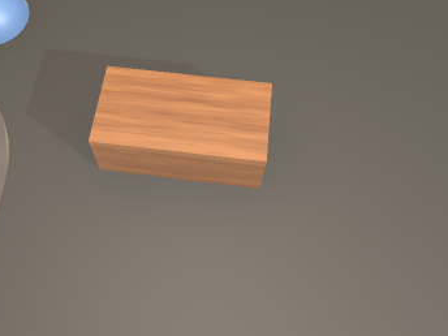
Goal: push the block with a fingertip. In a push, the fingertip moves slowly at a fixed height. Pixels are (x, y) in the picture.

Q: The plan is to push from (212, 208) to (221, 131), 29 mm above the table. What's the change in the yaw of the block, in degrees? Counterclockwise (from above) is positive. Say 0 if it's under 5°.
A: 20
